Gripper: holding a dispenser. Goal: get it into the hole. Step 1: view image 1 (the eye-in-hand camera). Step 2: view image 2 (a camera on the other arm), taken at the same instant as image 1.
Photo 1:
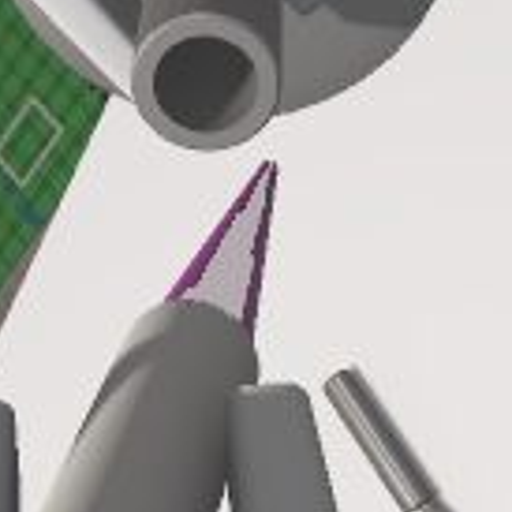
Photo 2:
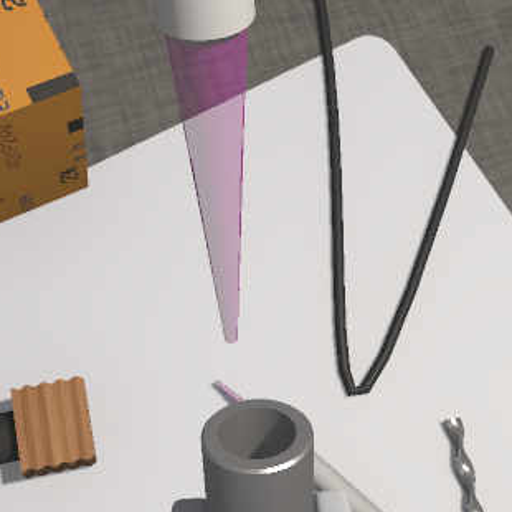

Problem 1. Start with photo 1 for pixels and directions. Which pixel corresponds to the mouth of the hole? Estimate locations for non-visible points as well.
(205, 84)
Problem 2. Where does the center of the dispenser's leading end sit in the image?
(269, 168)
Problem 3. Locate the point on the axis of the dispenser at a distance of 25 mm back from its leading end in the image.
(231, 263)
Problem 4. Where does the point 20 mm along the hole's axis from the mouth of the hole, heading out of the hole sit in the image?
(196, 182)
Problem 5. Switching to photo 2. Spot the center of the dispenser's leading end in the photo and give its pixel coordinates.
(231, 339)
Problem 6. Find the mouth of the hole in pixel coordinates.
(257, 432)
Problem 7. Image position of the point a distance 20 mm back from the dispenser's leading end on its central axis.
(221, 220)
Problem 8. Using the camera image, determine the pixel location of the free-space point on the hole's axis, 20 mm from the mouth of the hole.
(251, 302)
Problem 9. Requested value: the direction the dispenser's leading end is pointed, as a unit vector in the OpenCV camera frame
[0.03, 0.77, 0.64]
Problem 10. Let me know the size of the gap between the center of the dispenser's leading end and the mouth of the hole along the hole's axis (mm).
10.2 mm
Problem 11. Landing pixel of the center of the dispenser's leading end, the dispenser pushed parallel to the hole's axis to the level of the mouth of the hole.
(234, 401)
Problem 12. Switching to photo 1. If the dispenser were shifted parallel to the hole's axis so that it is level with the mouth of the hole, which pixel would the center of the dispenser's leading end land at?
(270, 119)
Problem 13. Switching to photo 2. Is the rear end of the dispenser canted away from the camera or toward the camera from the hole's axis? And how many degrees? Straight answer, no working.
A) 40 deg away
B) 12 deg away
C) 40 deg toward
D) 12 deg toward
D
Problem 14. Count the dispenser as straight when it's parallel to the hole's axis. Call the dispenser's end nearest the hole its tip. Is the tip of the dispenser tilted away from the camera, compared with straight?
Yes
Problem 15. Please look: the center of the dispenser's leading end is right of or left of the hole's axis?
left
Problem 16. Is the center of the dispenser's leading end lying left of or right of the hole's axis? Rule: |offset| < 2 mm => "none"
left
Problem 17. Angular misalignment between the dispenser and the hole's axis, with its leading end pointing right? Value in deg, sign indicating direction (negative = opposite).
+1
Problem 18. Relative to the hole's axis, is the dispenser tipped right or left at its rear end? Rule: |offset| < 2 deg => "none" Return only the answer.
none
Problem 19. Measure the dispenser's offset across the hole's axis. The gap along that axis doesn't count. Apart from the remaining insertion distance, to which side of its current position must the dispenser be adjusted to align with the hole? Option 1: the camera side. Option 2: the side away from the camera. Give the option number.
1
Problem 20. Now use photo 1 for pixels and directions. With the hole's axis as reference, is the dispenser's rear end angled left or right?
left
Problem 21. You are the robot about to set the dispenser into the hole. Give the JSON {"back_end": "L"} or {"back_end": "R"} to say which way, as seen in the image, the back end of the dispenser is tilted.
{"back_end": "L"}
